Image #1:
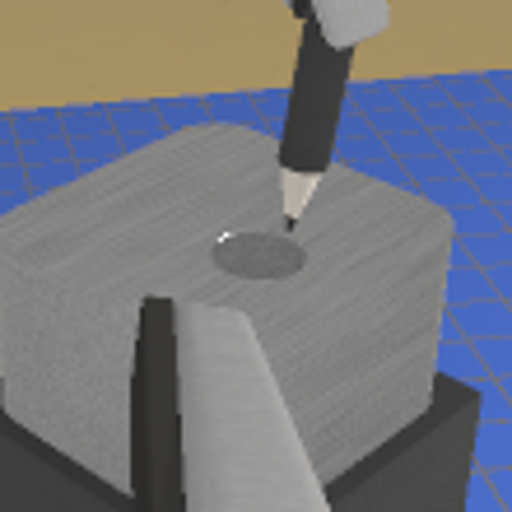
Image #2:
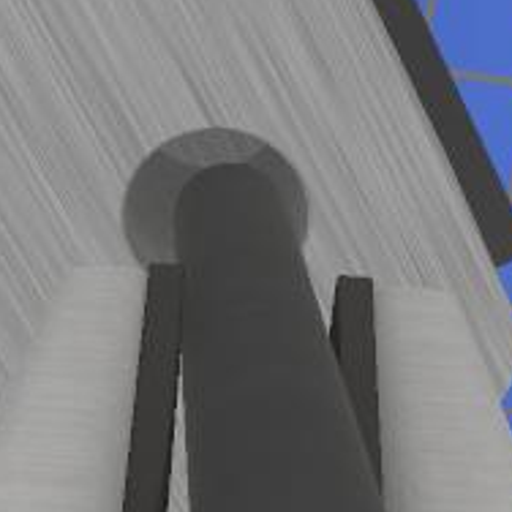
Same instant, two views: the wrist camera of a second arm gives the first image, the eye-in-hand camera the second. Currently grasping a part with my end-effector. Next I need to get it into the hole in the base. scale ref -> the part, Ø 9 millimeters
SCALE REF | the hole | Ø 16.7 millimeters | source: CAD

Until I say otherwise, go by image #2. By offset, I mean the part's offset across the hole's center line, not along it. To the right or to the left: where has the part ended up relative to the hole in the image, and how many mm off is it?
To the right, 0.8 mm
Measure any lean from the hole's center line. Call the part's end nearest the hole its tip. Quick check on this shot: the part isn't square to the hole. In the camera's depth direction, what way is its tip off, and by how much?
Away from the camera, 7°
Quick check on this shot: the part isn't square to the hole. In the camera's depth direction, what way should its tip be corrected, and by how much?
Toward the camera, 7°
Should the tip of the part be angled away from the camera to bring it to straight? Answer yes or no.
no
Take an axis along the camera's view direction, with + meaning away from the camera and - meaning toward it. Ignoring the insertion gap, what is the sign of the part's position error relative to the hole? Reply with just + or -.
-
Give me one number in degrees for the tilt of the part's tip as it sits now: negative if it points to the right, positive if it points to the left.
+2°
